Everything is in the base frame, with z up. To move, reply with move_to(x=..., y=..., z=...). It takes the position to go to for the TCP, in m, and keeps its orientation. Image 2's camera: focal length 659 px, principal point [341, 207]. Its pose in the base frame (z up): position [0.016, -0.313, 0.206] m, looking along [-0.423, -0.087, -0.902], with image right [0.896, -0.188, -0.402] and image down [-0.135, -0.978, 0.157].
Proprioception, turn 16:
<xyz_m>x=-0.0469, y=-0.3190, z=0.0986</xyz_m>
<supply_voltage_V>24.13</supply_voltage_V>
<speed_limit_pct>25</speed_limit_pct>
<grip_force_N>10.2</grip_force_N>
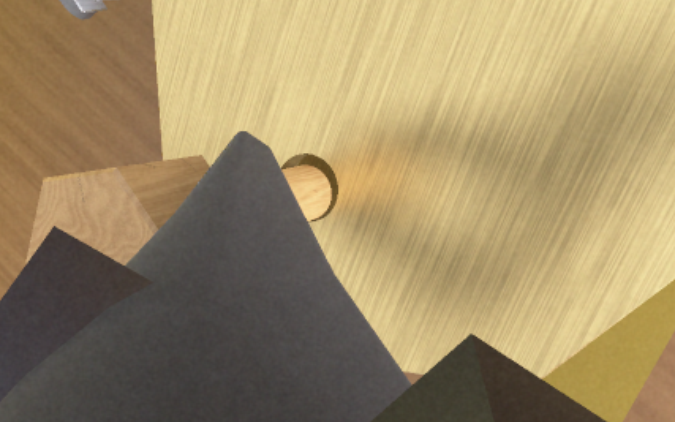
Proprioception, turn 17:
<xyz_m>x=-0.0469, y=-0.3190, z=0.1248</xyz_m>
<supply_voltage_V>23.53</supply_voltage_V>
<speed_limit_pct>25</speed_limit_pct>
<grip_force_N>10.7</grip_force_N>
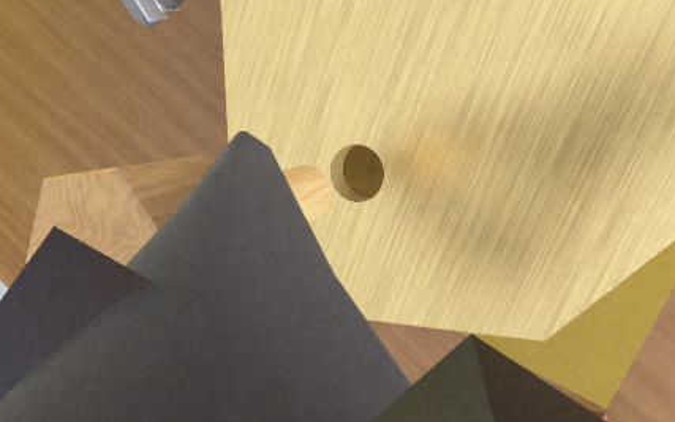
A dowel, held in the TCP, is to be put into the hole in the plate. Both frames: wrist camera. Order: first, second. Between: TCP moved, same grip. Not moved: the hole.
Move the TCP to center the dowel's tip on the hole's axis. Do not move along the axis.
move_to(x=-0.0469, y=-0.3181, z=0.1248)
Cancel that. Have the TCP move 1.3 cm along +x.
move_to(x=-0.0339, y=-0.3190, z=0.1248)
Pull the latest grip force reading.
10.7 N
